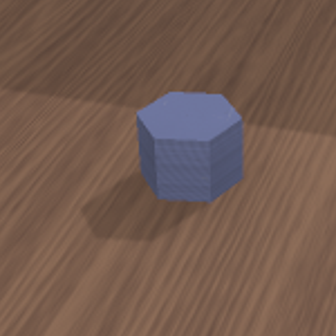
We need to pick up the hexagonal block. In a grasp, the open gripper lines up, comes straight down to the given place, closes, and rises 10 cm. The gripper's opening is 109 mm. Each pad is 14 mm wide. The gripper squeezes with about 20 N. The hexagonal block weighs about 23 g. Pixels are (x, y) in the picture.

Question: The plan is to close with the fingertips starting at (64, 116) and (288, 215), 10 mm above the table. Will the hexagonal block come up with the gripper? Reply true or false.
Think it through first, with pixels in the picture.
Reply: Way in: clear.
The fingers overlap it by 16 mm from their tips.
Width at the pads: 33 mm
Once gripped, the pads press on it head-on.
Weight: about 23 g
Center of mass: (190, 146), 11 mm horizontally from the middle of where it's gripped
The pads can hold that.
Answer: true
